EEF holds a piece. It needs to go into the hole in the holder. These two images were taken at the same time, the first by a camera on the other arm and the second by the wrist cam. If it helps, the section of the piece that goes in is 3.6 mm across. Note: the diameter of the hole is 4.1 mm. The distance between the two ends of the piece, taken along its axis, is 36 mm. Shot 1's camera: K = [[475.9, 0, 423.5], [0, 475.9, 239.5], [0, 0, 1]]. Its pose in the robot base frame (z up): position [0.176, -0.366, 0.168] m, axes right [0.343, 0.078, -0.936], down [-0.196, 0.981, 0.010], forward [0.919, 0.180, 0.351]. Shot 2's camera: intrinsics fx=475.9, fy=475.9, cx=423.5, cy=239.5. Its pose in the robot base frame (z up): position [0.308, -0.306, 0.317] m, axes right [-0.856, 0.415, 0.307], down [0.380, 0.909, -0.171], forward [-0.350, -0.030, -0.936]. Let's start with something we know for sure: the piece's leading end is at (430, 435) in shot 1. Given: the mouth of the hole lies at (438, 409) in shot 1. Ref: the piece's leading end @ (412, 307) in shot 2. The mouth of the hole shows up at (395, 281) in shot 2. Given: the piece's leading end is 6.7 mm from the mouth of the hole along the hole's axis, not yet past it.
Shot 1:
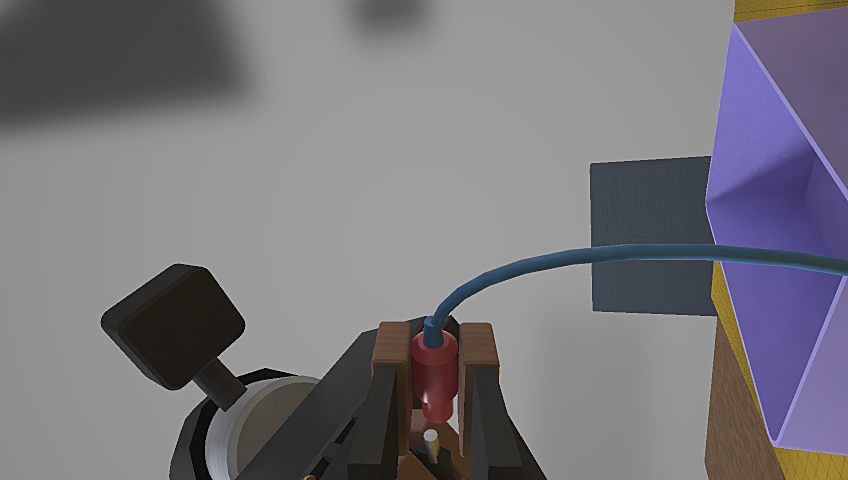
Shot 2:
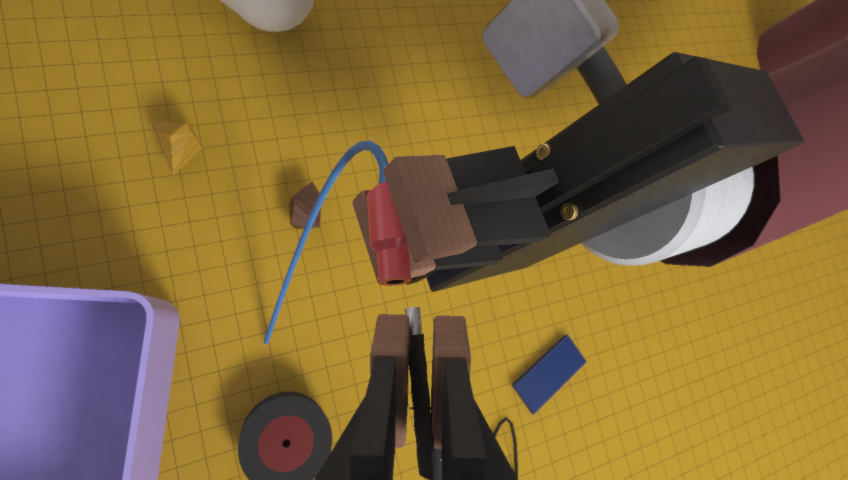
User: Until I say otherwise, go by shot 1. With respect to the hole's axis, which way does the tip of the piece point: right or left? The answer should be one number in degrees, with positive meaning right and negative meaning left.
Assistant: -3

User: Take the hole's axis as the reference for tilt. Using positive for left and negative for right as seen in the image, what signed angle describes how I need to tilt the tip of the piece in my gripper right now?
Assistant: -3°

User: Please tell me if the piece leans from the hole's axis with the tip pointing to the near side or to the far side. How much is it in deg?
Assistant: far side, 3 degrees

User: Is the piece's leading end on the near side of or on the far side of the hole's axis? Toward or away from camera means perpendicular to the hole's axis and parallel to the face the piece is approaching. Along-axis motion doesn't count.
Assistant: near side

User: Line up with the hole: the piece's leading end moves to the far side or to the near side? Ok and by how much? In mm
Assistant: far side, 3 mm
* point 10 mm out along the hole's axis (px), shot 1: (439, 433)
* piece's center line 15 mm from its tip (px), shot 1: (436, 469)
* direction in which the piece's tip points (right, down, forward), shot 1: [-0.12, -0.84, -0.53]
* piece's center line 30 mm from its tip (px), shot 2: (424, 444)
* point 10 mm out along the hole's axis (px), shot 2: (398, 323)
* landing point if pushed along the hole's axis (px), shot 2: (409, 280)
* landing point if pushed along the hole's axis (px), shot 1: (429, 419)

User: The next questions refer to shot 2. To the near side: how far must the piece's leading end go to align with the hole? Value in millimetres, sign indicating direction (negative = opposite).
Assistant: 0
